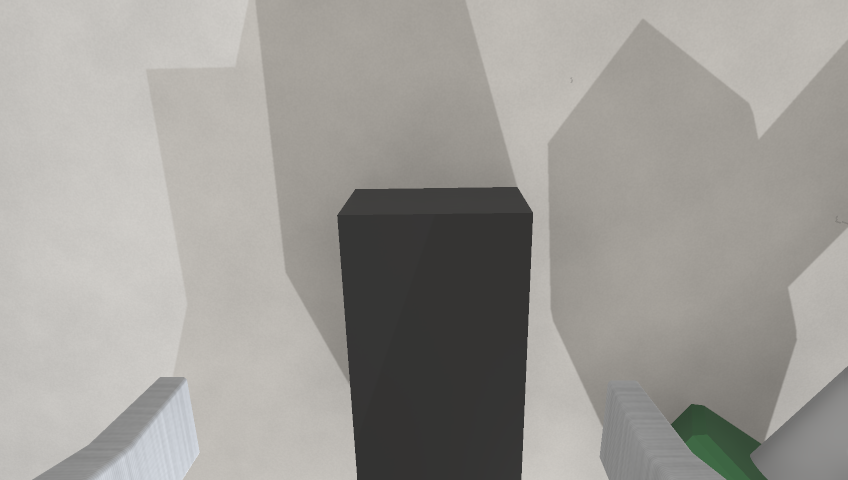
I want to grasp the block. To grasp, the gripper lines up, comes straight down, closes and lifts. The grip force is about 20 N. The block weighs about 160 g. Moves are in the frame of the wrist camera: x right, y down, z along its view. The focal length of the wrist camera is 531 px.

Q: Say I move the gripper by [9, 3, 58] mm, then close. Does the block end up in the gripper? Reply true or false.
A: true

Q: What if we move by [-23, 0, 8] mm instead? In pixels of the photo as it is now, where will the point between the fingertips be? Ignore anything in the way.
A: [295, 407]

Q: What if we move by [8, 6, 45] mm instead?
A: [428, 387]

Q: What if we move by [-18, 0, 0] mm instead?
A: [309, 419]

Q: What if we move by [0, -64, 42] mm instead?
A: [403, 152]

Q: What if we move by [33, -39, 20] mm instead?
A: [529, 239]

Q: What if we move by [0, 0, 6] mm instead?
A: [397, 409]

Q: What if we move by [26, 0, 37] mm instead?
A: [493, 375]
